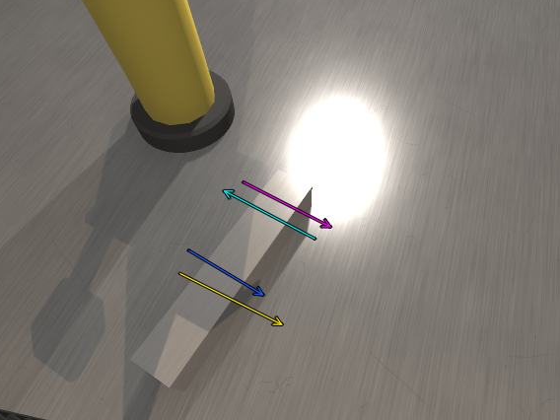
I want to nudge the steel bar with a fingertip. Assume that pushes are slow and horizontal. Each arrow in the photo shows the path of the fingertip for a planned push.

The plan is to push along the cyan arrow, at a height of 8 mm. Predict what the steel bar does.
It slides, and turns counterclockwise by about 40° (seen from above).
